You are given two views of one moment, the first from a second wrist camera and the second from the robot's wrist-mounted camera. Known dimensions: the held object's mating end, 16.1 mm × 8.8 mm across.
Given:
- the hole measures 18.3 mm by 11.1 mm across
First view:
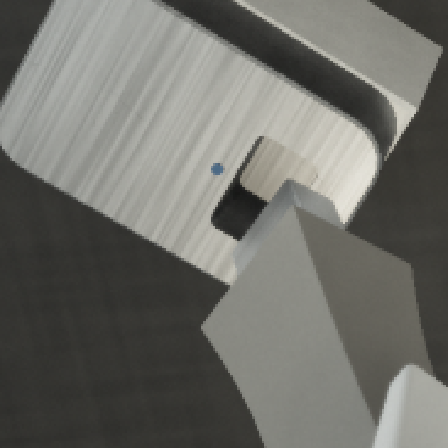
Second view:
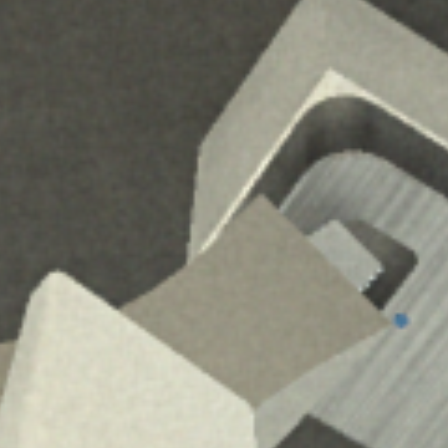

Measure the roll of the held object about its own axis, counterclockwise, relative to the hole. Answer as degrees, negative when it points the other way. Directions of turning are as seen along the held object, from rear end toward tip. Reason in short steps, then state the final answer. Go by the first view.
Across its tip, its midline runs from [254, 262] to [309, 189]
Matched to the hole, that would run from [258, 264] to [305, 187]
So it's rolled about 6° clockwise
Final answer: -6

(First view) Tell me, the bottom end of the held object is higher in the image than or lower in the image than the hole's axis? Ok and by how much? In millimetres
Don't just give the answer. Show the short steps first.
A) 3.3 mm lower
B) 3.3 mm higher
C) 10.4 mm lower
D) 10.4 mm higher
Tip at [281, 226], hole at [263, 195]
Gap along the axis ≈ 5.3 mm
Pushed straight in, it lands at [288, 215]
Its miss has a component of 19.2 px down in the image
Scale that way ≈ 5.85 px/mm
Offset = 19.2 / 5.85 = 3.3 mm
Final answer: A

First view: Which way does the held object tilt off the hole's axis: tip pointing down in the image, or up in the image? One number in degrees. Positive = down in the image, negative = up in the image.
-11

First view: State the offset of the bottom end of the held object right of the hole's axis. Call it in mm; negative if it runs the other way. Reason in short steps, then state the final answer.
Tip at [281, 226], hole at [263, 195]
Gap along the axis ≈ 5.3 mm
Pushed straight in, it lands at [288, 215]
Its miss has a component of 23.1 px right
Scale that way ≈ 6.21 px/mm
Offset = 23.1 / 6.21 = 3.7 mm
Final answer: 3.7

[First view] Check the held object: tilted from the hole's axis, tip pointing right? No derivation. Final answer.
No

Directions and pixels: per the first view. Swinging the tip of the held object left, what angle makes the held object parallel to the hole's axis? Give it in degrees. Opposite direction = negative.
-21
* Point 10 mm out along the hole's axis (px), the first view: [249, 216]
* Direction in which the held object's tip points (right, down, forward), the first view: [-0.36, -0.50, 0.79]
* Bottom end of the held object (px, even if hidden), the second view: [322, 284]
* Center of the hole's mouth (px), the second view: [348, 288]
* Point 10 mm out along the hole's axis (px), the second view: [352, 323]
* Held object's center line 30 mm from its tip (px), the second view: [233, 346]
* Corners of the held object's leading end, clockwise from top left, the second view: [336, 220], [383, 266], [308, 346], [262, 300]
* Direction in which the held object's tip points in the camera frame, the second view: [0.36, -0.14, 0.92]
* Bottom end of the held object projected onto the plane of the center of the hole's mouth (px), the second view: [321, 265]
